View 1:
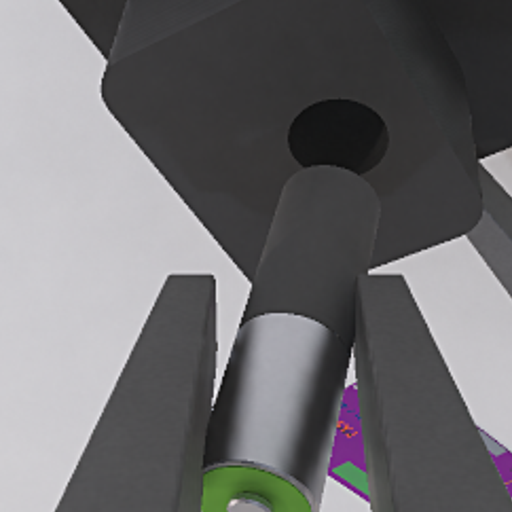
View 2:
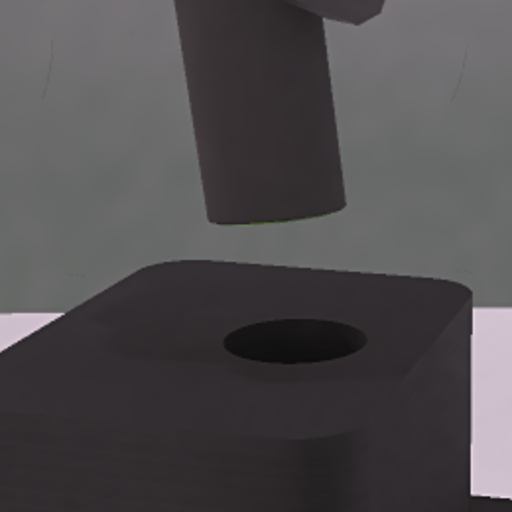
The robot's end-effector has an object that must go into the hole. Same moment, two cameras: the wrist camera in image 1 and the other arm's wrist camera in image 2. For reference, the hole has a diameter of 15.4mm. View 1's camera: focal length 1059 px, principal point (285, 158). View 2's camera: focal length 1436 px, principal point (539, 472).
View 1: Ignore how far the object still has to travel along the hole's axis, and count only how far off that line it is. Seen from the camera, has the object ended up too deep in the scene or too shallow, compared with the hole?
Too deep
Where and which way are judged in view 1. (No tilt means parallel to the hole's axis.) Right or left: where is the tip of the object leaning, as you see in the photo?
right
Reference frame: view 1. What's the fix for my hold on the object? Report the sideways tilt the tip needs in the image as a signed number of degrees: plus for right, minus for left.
-9°
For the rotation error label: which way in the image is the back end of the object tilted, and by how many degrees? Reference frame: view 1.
Left, 9°
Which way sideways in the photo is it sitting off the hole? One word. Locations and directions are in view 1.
left
